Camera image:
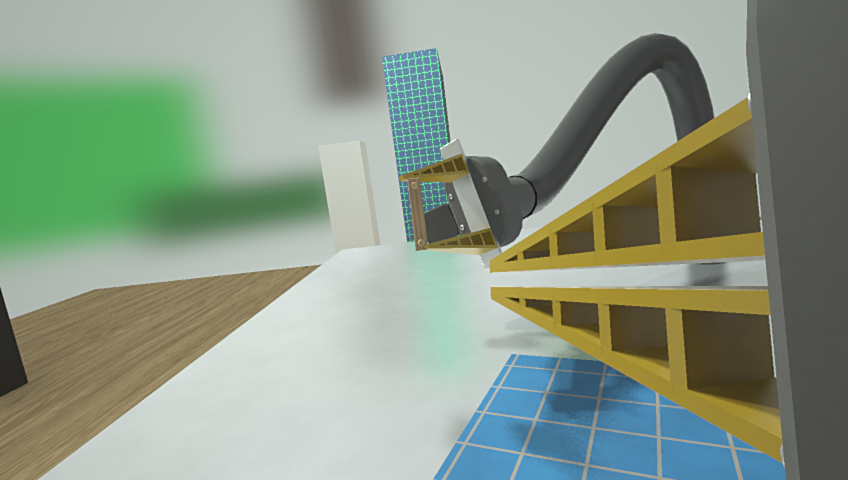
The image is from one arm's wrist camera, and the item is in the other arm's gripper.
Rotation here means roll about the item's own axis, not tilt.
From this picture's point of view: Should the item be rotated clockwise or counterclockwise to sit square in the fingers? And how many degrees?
13° counterclockwise

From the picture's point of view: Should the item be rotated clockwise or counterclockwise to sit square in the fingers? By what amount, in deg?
13° counterclockwise
